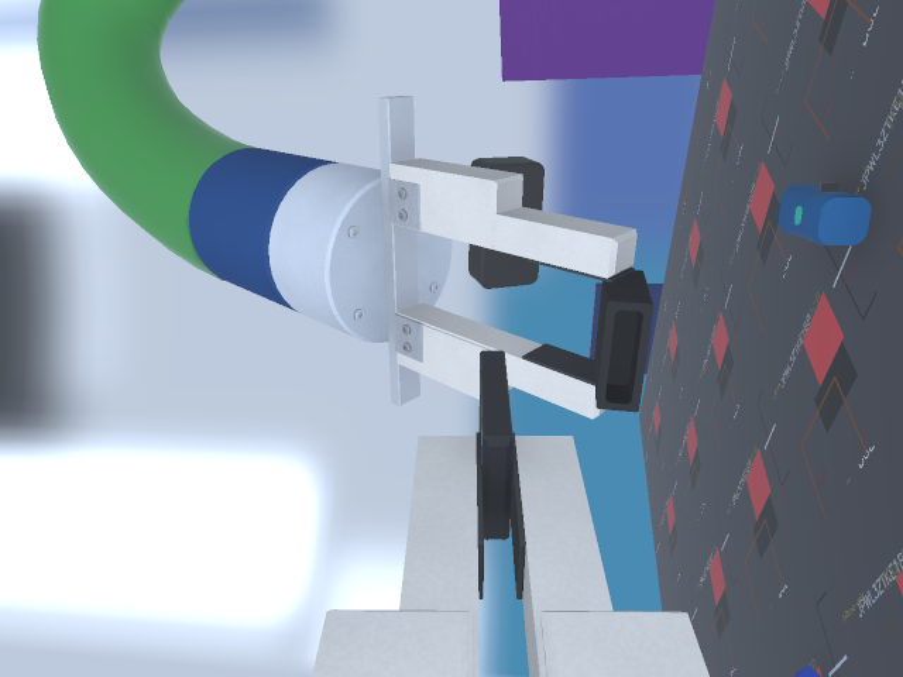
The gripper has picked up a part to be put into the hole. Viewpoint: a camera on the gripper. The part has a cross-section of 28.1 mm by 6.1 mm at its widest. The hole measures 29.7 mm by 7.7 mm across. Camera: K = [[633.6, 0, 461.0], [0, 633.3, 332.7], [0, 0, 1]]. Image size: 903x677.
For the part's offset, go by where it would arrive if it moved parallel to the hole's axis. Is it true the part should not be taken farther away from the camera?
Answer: No

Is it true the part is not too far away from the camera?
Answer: Yes

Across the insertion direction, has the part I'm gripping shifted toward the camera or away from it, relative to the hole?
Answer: It has shifted toward the camera.

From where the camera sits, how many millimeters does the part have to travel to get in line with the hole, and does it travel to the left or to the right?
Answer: 34.7 mm, to the right

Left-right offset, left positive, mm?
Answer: 34.7 mm

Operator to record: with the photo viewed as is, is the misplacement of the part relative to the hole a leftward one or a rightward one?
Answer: Leftward

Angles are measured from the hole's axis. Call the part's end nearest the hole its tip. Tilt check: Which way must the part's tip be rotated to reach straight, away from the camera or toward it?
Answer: The tip must be rotated 4.8° away from the camera.

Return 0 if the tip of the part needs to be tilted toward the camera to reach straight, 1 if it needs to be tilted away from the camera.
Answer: 1

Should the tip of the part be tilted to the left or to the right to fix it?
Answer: The tip should be tilted to the right.

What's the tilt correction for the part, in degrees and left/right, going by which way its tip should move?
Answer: 8.9° right
